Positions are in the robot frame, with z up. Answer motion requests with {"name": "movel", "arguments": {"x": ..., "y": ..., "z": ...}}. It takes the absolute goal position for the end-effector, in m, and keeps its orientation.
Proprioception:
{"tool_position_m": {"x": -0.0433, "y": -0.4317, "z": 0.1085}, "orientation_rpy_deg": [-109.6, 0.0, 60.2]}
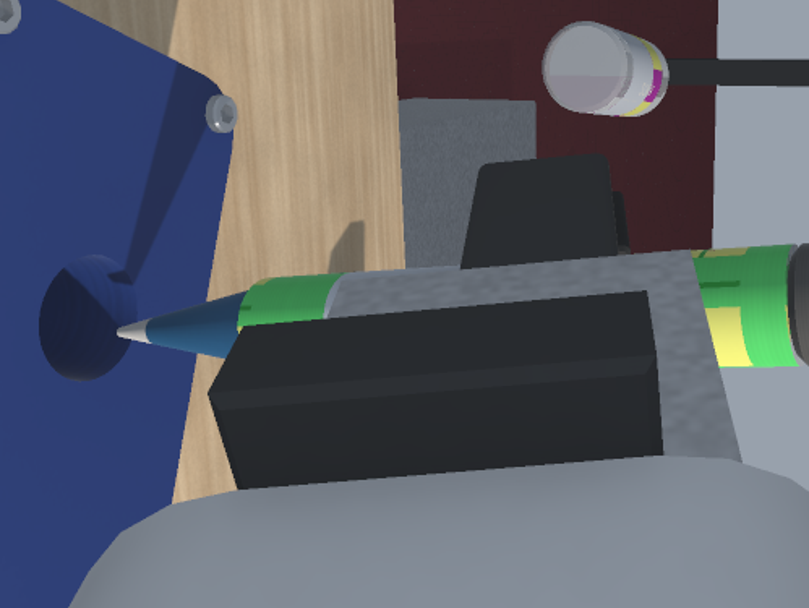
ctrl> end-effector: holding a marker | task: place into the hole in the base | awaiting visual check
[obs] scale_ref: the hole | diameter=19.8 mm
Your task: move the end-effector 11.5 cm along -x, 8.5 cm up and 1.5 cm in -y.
{"name": "movel", "arguments": {"x": -0.1583, "y": -0.4467, "z": 0.1935}}

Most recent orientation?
[-109.6, 0.0, 60.2]
